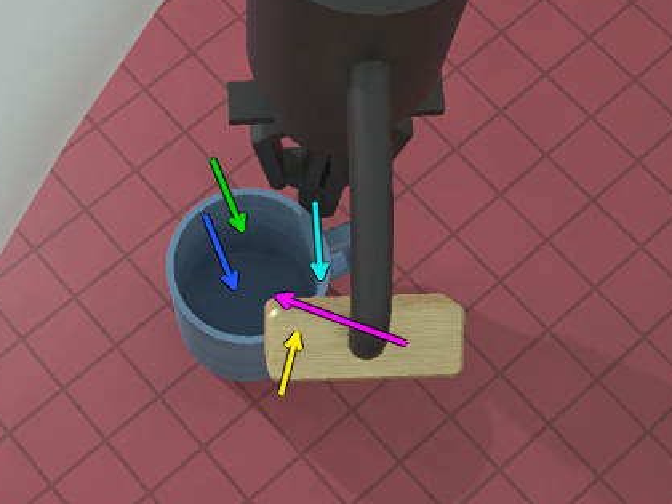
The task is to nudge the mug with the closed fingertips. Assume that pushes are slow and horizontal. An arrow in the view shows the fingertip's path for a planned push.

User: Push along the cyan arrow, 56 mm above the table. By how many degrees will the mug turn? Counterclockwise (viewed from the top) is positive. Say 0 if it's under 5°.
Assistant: -30
